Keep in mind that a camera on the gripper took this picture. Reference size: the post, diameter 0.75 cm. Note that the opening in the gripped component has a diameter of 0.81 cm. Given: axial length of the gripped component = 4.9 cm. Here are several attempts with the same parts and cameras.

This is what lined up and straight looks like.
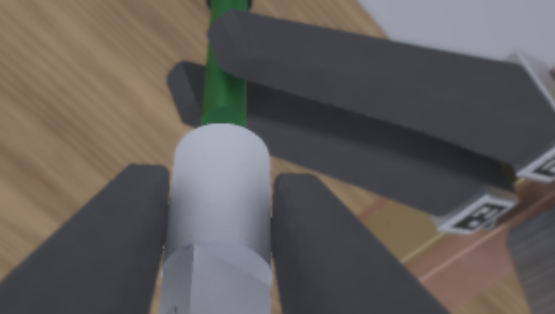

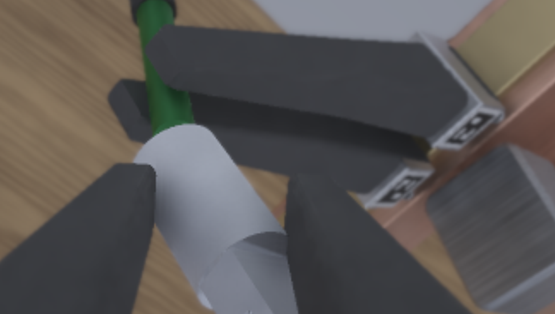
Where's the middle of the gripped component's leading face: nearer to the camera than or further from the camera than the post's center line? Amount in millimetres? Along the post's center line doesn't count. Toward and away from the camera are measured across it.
Nearer, 4.6 mm

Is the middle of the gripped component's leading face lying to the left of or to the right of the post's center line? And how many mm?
Left, 0.8 mm
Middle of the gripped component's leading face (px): (173, 161)
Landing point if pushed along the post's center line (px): (166, 117)

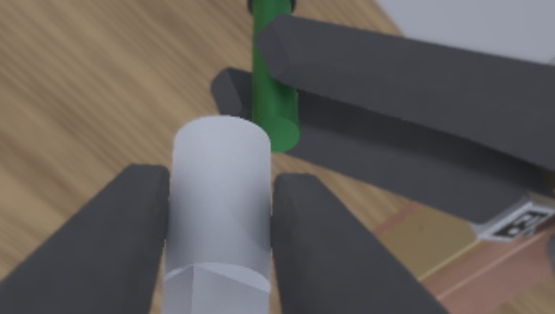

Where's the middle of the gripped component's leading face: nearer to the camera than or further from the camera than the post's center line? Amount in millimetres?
Nearer, 0.6 mm

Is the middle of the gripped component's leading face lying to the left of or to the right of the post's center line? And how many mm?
Left, 8.3 mm
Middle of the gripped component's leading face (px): (222, 143)
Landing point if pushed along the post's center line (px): (222, 132)

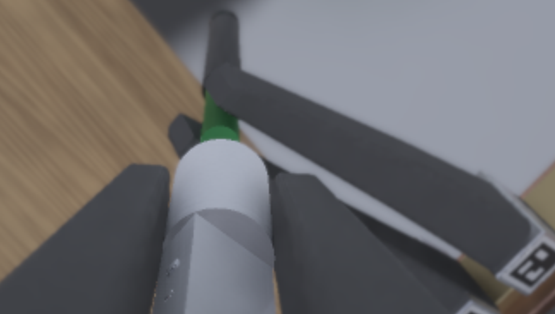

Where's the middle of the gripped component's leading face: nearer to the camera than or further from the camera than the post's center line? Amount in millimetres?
Nearer, 1.4 mm

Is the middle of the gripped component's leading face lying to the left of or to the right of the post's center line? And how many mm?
Right, 0.4 mm
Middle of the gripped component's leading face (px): (221, 181)
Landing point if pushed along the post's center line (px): (222, 138)

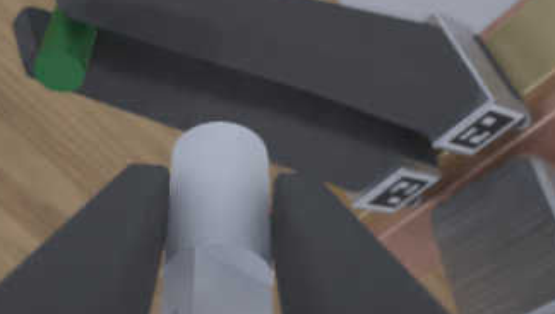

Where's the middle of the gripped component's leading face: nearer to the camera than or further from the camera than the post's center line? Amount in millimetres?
Further, 10.3 mm

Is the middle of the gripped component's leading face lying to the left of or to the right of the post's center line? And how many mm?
Right, 26.3 mm
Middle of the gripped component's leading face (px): (219, 156)
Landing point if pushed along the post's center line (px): (220, 153)

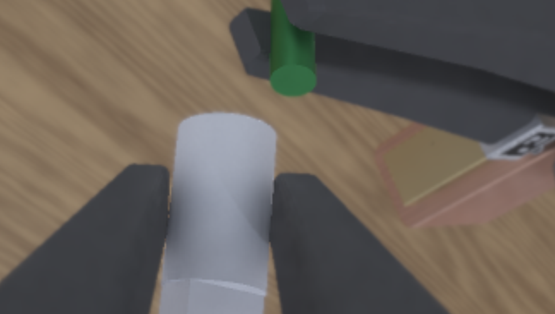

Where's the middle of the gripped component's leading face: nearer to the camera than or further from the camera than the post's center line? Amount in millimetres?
Nearer, 1.3 mm

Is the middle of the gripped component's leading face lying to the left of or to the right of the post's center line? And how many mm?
Left, 10.1 mm
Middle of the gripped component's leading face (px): (227, 131)
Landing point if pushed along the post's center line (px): (230, 74)

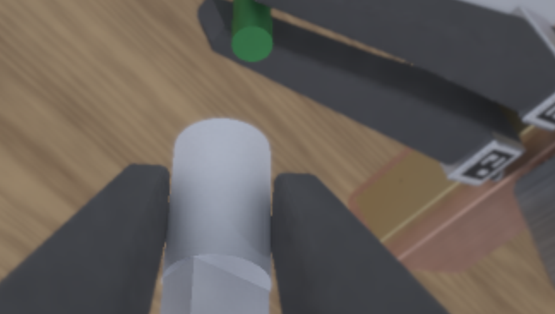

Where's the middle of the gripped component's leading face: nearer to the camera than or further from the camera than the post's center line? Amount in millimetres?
Further, 1.9 mm

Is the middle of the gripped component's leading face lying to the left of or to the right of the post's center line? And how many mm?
Left, 4.6 mm
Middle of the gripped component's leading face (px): (222, 149)
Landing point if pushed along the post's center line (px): (226, 52)

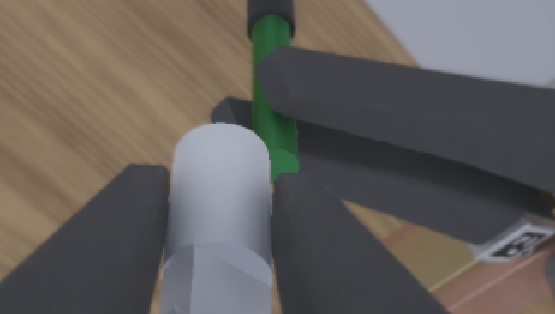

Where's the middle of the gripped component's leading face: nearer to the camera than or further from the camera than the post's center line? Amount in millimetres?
Nearer, 2.1 mm

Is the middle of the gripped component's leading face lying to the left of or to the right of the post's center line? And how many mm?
Left, 8.5 mm
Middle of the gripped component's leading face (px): (221, 158)
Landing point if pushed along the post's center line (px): (221, 156)
